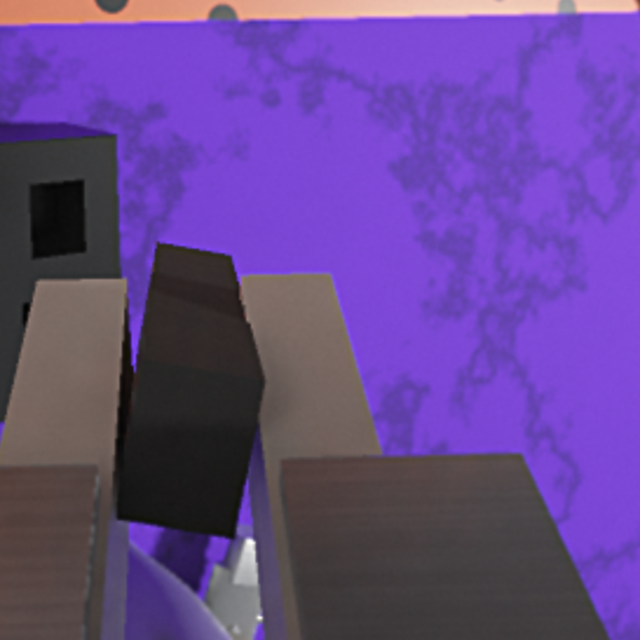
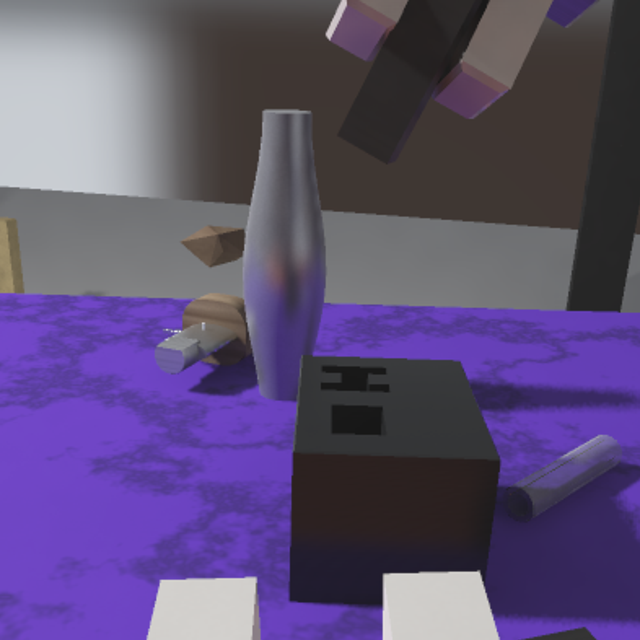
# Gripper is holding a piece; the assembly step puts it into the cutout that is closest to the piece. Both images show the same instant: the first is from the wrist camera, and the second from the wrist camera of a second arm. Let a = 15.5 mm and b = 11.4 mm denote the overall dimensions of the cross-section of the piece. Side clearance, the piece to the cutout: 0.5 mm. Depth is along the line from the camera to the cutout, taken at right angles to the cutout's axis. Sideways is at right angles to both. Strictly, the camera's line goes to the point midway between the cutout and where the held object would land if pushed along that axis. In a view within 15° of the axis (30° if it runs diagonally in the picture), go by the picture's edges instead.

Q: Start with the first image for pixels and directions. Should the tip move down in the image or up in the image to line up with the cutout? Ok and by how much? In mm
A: up, 0.3 mm

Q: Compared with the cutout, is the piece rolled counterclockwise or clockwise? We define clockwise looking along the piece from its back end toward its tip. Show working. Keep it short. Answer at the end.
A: Across its tip, its midline runs from (147, 291) to (222, 304)
Matched to the cutout, that would run from (146, 298) to (222, 296)
So it's rolled about 12° clockwise
=> clockwise

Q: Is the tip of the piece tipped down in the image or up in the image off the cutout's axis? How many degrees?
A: up, 14°

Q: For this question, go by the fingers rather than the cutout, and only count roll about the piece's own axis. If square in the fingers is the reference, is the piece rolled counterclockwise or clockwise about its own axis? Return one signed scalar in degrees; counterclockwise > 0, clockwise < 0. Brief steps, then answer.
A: Across its tip, its midline runs from (147, 291) to (222, 304)
Square in the fingers, that would run from (146, 298) to (222, 296)
So it's rolled about 12° clockwise
=> -12

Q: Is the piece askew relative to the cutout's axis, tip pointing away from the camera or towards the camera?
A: away

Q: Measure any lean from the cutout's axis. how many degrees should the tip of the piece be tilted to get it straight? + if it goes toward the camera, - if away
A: +22°

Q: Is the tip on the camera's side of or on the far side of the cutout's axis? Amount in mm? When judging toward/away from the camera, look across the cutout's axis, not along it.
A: far side, 1.6 mm

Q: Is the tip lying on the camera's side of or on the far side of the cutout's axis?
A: far side
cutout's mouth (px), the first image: (58, 219)
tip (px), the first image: (184, 297)
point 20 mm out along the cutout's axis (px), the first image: (88, 237)
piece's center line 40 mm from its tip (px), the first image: (188, 417)
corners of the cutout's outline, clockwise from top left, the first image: (28, 184), (83, 179), (86, 252), (31, 259)
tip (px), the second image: (367, 149)
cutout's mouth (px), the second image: (358, 419)
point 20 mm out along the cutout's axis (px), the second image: (362, 337)
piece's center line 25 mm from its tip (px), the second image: (429, 31)
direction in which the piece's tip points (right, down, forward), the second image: [-0.46, 0.81, 0.37]
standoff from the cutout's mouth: 60.5 mm
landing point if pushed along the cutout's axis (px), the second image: (353, 417)
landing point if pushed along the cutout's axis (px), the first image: (63, 223)

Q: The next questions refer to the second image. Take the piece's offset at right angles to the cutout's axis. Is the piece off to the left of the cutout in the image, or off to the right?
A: It's off to the left.

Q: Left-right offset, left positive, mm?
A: 1.2 mm
